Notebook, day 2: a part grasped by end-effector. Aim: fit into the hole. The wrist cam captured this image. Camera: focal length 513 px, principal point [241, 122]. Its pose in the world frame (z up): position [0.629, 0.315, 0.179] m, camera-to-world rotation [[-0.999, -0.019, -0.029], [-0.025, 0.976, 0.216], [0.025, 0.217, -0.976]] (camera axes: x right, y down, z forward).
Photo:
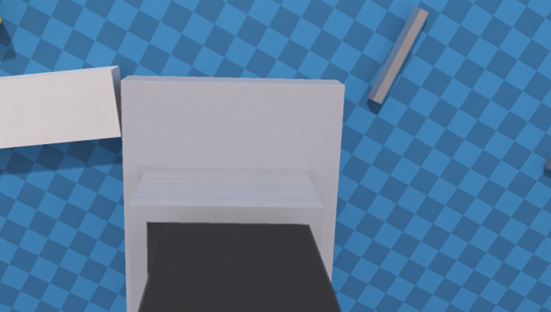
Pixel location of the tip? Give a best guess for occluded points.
[235, 271]
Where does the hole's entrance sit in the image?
[225, 279]
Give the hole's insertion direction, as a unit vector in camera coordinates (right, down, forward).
[-0.02, -0.22, 0.98]
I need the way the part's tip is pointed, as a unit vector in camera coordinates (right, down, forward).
[-0.03, -0.22, 0.98]
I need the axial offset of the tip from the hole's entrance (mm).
4 mm
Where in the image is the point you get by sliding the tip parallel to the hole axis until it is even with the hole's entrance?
[235, 264]
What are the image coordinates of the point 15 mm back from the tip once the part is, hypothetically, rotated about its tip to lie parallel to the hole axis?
[236, 301]
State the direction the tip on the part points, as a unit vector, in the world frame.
[0.00, 0.00, -1.00]
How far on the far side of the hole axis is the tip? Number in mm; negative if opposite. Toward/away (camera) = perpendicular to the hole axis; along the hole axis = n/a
-5
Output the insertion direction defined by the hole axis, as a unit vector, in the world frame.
[0.00, 0.00, -1.00]
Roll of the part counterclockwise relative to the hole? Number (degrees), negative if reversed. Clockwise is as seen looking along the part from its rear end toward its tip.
0
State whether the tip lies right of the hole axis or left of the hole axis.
right
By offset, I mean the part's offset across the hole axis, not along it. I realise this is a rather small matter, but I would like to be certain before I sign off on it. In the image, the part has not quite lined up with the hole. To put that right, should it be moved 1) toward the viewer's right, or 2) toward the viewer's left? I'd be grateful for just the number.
2
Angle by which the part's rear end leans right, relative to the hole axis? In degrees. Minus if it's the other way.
0
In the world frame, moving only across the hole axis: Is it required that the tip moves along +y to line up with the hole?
yes
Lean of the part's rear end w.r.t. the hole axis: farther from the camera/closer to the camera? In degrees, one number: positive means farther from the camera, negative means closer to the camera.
0
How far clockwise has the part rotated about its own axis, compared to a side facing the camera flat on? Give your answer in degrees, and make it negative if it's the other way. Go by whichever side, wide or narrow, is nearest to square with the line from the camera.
+3
